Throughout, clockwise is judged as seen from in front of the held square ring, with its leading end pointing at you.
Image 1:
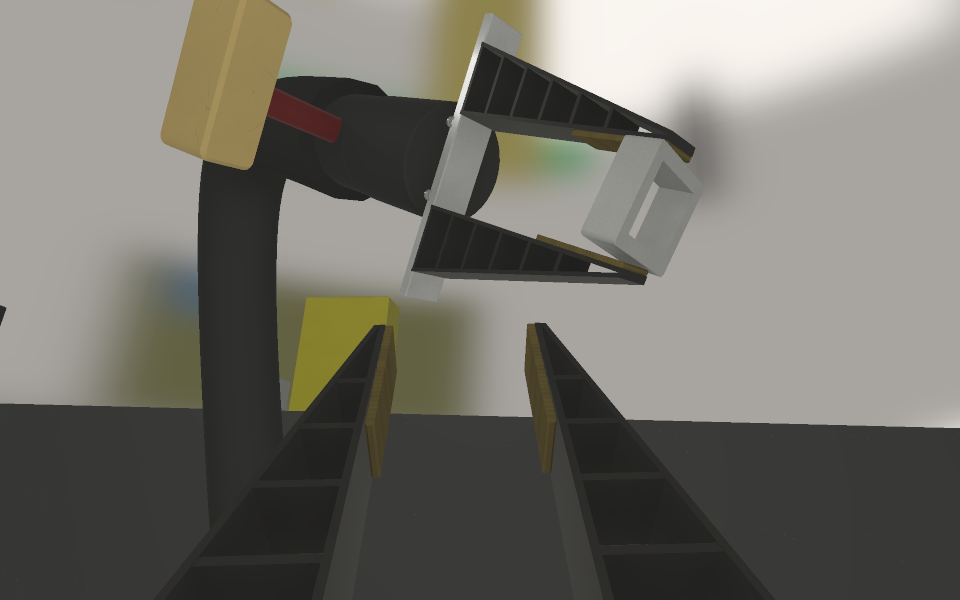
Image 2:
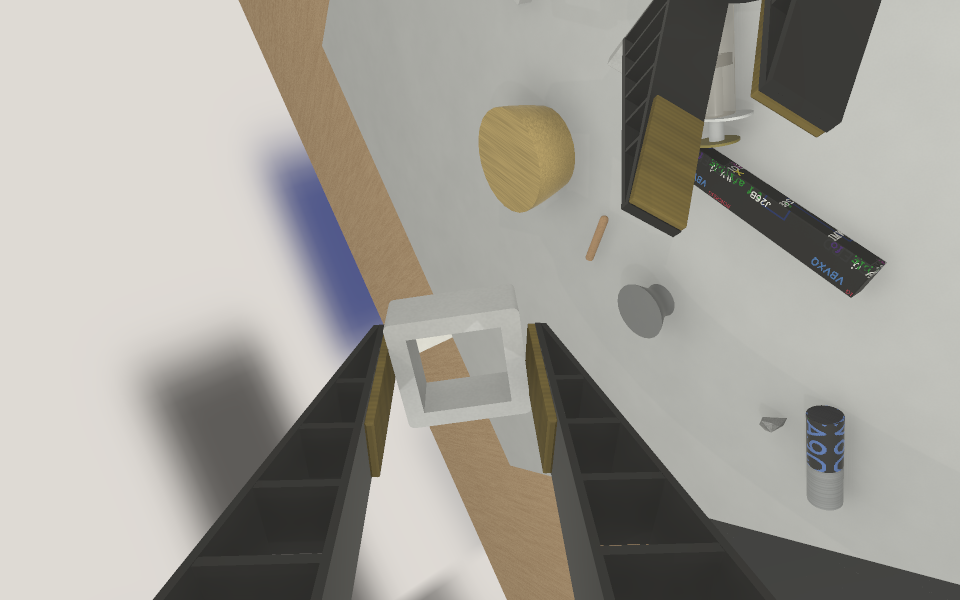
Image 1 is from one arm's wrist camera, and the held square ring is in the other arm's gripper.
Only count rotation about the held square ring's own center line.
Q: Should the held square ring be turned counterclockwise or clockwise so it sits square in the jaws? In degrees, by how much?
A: counterclockwise, 8.7°
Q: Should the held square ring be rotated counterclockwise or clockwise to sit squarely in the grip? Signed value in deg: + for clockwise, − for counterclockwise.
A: -8.7
